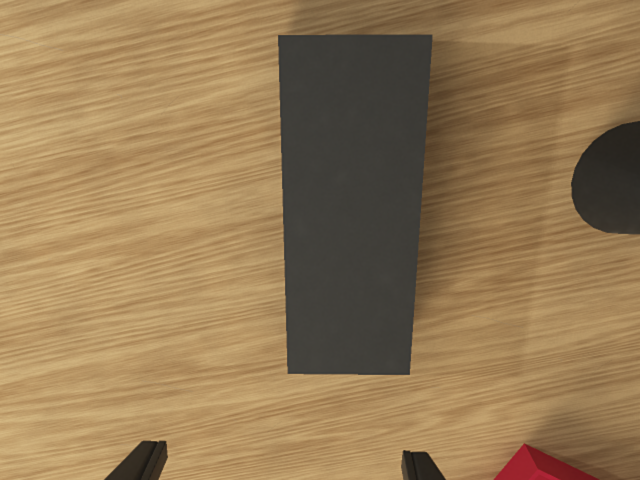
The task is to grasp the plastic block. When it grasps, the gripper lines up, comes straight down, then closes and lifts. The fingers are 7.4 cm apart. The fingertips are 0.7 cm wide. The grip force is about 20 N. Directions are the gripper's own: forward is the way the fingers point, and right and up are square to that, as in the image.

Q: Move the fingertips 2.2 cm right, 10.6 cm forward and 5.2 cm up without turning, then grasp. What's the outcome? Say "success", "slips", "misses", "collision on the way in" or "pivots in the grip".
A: success

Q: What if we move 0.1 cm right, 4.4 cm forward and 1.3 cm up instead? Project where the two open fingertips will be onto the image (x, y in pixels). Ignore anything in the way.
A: (203, 339) and (391, 346)
